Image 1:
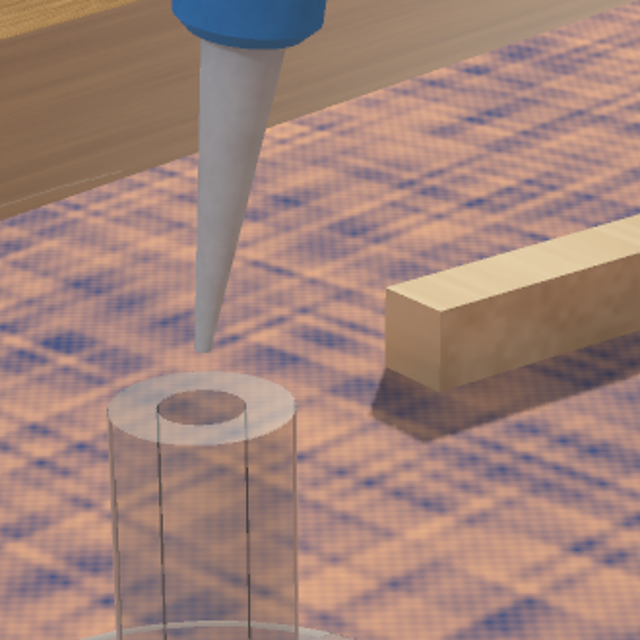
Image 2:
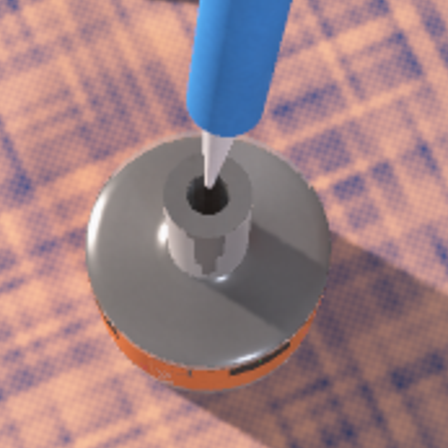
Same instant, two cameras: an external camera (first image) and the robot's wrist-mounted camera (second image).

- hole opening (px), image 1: (201, 407)
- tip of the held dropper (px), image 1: (202, 349)
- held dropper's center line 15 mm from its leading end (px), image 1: (229, 145)
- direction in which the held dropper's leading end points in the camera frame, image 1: [-0.06, 0.88, 0.48]
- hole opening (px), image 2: (208, 194)
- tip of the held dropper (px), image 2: (209, 184)
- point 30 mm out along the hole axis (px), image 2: (208, 119)
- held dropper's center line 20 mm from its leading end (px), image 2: (222, 117)
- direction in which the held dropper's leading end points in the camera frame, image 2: [-0.09, 0.33, 0.94]
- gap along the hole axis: 0.004 m
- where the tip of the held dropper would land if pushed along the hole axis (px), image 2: (209, 193)
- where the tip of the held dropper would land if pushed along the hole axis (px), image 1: (204, 407)
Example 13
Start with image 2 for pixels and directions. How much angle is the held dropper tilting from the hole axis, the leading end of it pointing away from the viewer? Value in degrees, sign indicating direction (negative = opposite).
-7
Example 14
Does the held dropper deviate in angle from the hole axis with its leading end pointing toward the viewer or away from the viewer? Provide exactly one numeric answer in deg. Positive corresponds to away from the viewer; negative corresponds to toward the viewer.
-7
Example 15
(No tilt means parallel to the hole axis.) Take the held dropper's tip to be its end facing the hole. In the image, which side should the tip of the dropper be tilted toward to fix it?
Right
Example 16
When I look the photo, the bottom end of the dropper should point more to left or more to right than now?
right
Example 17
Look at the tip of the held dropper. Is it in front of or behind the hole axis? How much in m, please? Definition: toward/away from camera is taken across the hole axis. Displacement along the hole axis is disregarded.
0.000 m
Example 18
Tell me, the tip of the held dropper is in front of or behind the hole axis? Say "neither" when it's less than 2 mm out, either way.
neither
